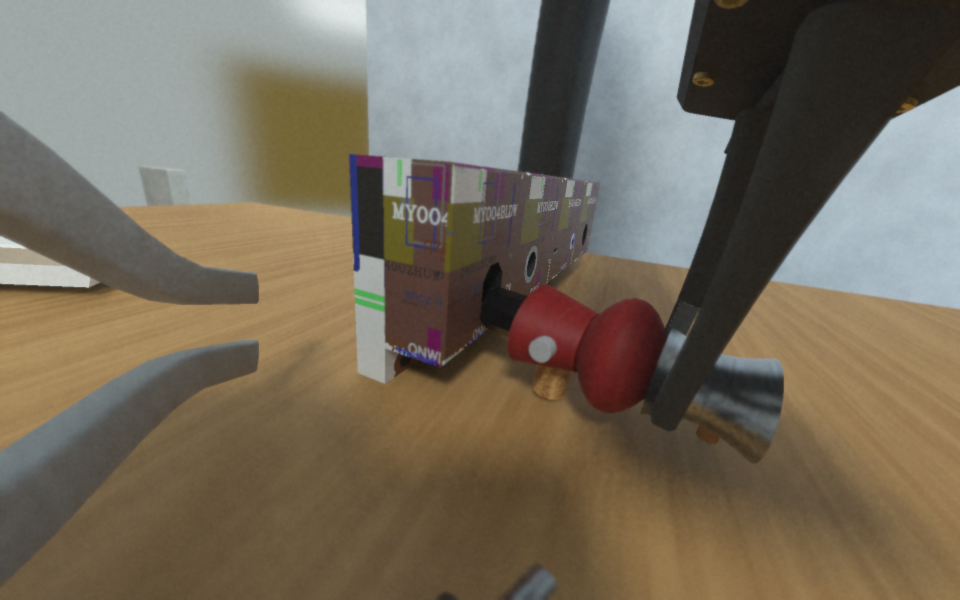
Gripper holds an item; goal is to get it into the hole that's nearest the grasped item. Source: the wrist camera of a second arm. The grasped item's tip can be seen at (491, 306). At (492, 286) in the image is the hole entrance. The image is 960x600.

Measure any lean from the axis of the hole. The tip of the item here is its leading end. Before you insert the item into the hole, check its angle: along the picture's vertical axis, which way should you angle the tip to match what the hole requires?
Down
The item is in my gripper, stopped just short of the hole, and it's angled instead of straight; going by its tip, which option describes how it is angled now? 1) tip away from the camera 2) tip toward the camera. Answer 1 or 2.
1
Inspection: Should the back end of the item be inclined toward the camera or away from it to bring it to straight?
The back end should be inclined 7° away from the camera.
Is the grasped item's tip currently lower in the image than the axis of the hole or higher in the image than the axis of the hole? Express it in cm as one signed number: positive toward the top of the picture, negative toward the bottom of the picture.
-0.66
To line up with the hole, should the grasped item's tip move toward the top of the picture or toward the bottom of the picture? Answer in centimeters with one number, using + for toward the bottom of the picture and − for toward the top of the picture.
-0.66
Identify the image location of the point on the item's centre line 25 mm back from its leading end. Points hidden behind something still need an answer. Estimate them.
(564, 333)
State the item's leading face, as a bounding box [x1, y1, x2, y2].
[479, 287, 502, 325]
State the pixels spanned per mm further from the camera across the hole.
1.2
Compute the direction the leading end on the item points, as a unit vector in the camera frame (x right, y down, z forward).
[-0.81, -0.30, 0.50]
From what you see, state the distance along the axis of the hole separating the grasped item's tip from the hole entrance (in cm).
0.11 cm
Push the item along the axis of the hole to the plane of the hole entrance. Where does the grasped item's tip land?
(488, 306)
